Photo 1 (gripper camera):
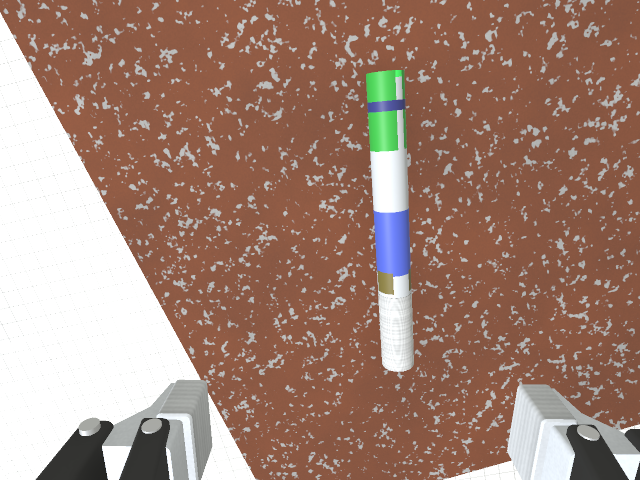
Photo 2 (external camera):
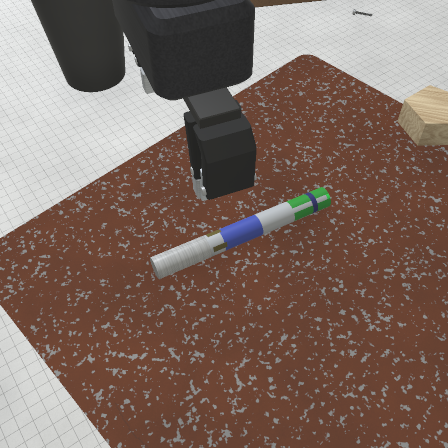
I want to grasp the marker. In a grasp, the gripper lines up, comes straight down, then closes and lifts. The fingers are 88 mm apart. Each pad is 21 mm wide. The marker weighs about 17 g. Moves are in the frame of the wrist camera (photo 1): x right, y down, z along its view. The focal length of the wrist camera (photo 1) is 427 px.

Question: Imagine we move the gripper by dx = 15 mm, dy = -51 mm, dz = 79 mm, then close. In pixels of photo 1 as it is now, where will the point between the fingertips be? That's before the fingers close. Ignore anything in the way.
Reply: (376, 241)

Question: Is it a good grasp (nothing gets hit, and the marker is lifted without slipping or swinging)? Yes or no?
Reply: Yes

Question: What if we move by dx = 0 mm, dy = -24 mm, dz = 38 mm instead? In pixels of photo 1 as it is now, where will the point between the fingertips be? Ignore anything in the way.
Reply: (350, 311)

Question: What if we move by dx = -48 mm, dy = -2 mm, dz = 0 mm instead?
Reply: (196, 409)

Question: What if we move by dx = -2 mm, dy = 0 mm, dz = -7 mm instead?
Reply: (355, 426)
